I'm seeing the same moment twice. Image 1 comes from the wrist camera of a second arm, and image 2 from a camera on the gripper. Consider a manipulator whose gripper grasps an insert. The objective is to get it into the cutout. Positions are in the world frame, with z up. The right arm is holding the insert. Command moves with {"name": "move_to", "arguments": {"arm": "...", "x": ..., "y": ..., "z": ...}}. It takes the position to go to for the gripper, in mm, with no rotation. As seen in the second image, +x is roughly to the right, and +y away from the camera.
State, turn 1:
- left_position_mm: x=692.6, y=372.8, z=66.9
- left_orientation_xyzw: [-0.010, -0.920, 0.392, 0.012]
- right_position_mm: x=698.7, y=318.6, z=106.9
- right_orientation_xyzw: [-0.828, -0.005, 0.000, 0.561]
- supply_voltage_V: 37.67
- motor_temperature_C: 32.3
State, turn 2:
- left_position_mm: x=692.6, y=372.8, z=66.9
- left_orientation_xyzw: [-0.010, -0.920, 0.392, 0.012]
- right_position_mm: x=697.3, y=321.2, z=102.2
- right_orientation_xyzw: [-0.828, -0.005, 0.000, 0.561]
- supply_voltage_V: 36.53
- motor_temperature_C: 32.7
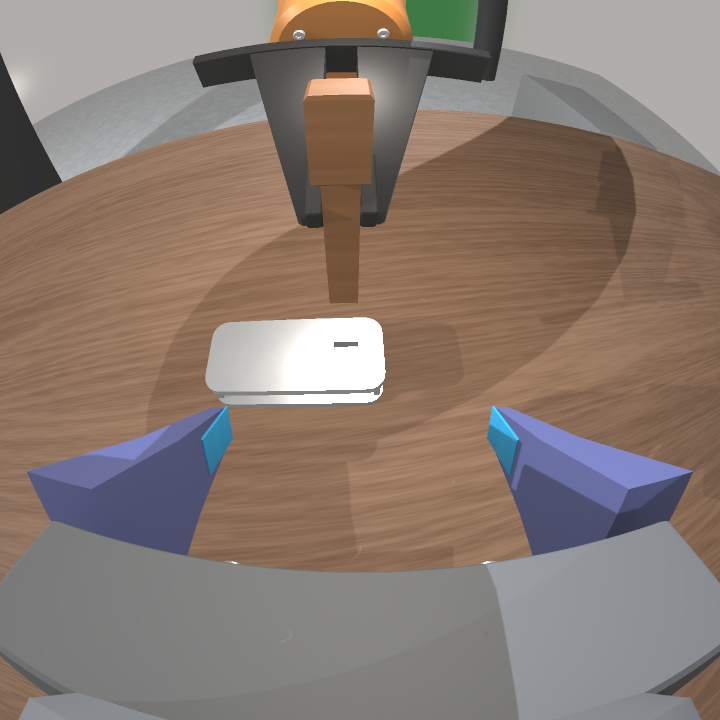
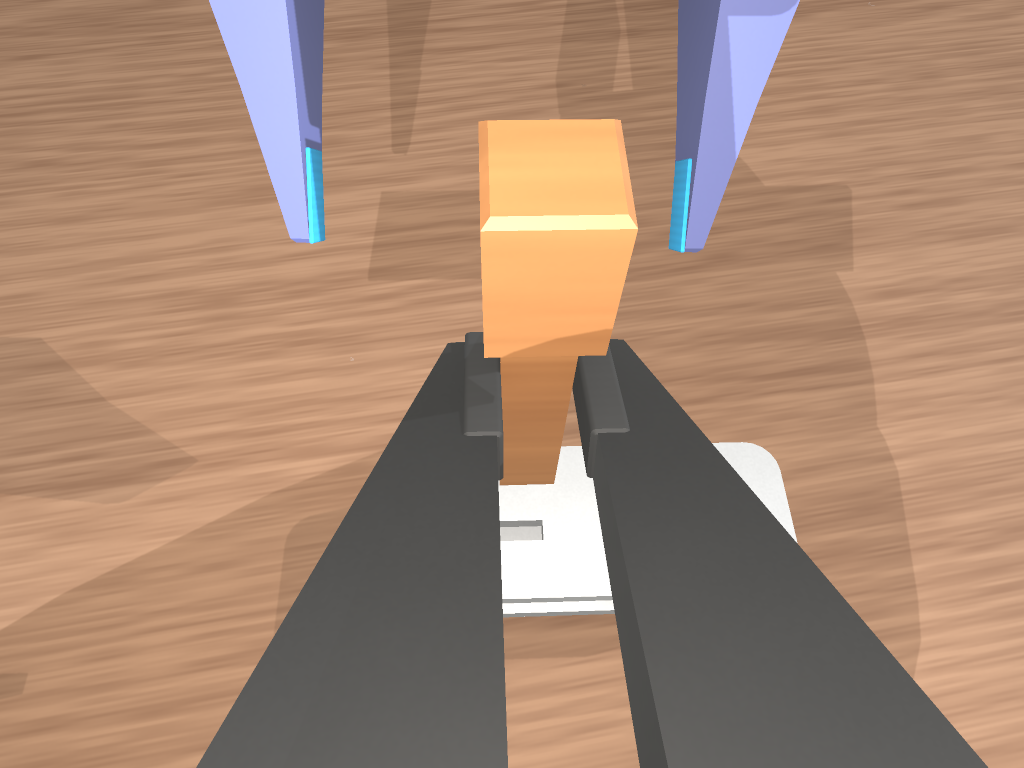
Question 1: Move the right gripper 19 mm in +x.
{"name": "move_to", "arguments": {"arm": "right", "x": 716.3, "y": 321.2, "z": 102.2}}
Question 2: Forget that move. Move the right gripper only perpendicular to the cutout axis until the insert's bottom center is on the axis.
{"name": "move_to", "arguments": {"arm": "right", "x": 697.2, "y": 321.3, "z": 102.2}}
